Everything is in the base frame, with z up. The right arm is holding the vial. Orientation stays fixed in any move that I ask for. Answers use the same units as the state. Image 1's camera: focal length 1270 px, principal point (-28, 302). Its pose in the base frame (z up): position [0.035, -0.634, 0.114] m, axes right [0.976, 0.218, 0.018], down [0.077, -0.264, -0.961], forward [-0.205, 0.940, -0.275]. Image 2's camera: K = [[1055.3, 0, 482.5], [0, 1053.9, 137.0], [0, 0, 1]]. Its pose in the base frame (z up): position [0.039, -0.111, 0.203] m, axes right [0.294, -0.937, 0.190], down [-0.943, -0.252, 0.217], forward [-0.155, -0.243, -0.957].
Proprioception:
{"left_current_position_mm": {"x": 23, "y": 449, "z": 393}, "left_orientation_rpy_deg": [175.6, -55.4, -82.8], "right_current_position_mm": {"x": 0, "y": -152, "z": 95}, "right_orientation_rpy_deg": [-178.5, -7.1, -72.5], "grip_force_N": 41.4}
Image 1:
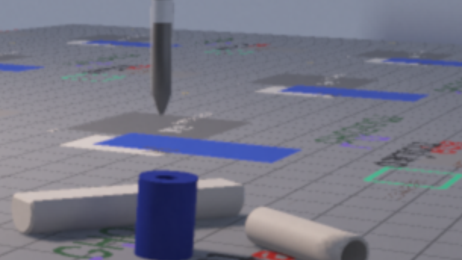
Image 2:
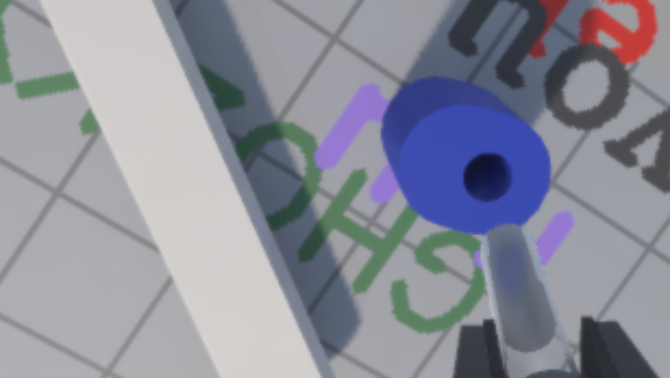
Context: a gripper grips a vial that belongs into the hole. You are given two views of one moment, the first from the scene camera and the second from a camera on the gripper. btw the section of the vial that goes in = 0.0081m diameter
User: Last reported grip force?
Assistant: 41.4 N

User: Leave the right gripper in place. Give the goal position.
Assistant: {"x": 0, "y": -152, "z": 95}
